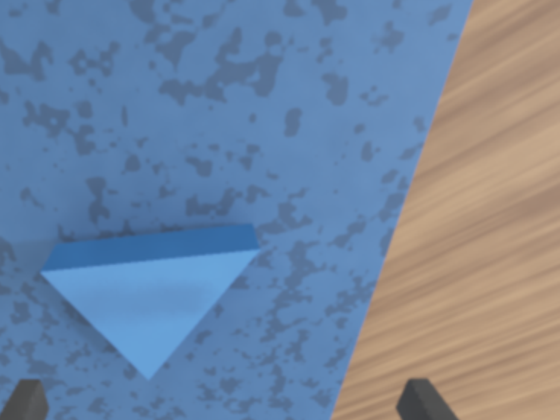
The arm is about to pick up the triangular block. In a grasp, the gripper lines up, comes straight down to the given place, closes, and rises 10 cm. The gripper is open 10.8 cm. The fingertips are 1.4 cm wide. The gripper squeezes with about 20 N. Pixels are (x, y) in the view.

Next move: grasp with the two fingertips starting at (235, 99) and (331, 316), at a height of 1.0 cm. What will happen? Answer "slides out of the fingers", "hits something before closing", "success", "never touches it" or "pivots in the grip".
never touches it
